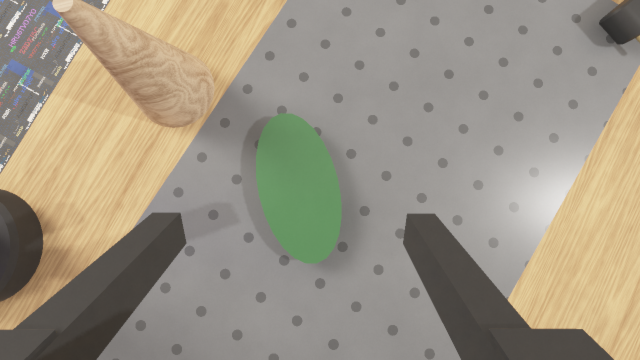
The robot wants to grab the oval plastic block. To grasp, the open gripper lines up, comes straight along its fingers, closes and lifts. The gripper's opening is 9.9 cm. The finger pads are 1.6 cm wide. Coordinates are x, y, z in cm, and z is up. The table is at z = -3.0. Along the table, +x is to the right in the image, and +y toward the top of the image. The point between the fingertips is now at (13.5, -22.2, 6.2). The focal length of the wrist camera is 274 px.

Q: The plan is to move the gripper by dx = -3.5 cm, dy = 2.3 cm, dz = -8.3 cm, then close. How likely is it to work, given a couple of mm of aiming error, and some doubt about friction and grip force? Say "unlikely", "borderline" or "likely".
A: unlikely

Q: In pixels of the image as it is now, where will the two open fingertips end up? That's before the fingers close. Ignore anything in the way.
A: (191, 184) and (322, 185)

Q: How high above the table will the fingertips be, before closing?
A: 1.0 cm

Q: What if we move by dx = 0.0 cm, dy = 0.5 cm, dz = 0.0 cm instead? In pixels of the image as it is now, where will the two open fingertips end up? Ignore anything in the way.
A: (185, 216) and (403, 217)

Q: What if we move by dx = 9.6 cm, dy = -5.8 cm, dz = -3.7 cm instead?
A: (379, 321) and (550, 321)

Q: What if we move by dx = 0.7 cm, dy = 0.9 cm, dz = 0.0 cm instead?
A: (200, 207) and (418, 208)

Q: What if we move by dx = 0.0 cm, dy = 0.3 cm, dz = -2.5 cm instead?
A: (207, 217) and (389, 217)
